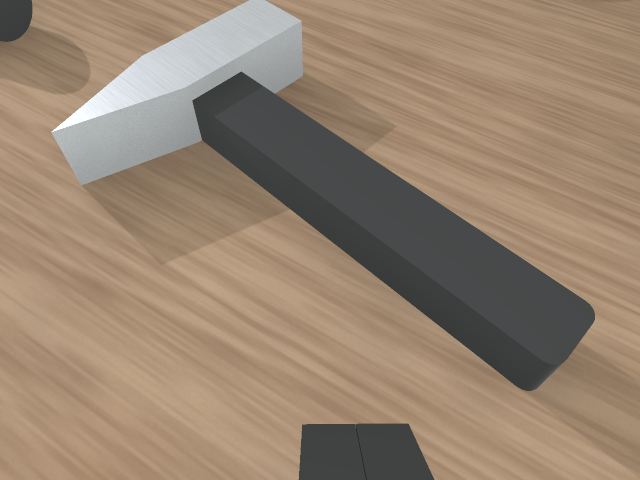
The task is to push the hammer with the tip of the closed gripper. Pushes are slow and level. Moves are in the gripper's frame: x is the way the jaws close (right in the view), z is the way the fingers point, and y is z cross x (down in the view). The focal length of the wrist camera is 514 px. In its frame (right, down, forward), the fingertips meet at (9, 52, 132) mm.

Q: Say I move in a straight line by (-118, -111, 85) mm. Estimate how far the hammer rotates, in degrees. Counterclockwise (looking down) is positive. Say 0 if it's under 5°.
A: -36
